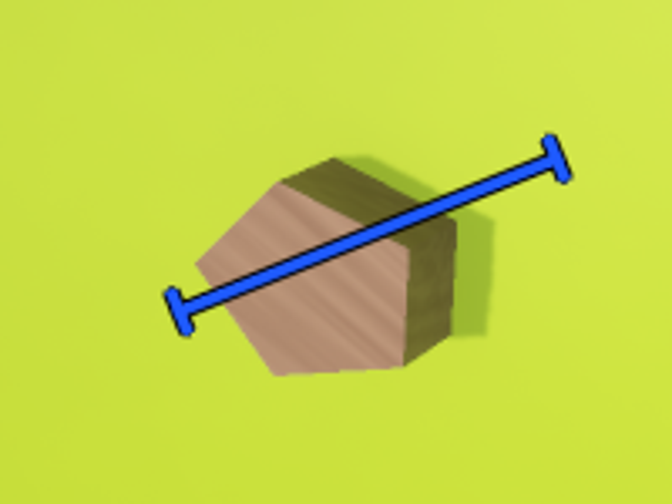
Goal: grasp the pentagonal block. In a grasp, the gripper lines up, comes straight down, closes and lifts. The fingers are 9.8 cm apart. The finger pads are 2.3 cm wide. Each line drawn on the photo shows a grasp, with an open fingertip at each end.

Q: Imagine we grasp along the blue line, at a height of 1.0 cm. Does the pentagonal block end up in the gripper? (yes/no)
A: yes
